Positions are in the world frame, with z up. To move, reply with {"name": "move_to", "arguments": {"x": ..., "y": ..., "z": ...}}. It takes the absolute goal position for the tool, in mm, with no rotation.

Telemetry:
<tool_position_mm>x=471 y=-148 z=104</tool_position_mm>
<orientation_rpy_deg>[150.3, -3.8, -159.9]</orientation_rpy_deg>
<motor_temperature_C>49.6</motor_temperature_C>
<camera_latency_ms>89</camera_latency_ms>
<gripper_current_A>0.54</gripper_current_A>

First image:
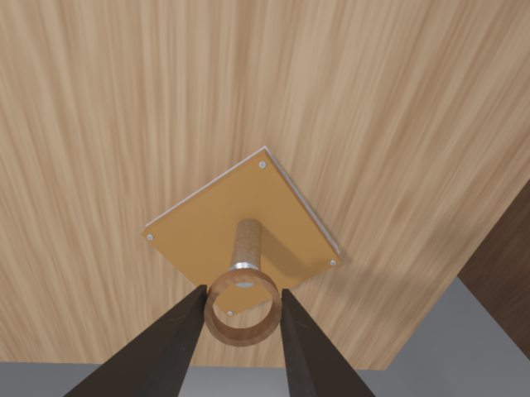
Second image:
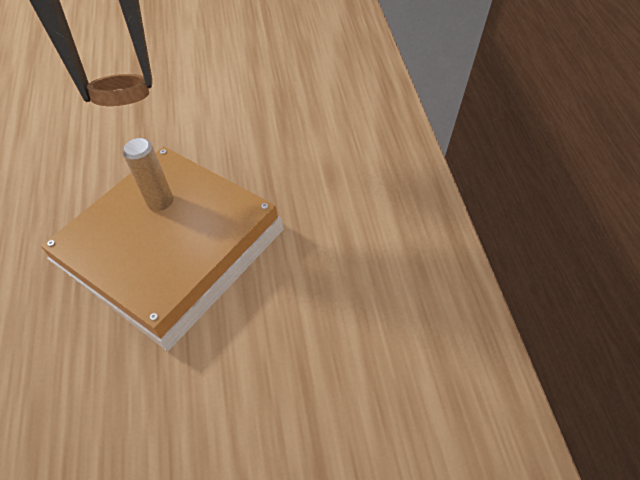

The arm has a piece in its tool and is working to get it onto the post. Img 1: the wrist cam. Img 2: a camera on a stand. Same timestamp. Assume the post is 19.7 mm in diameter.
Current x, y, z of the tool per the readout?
x=471 y=-148 z=104
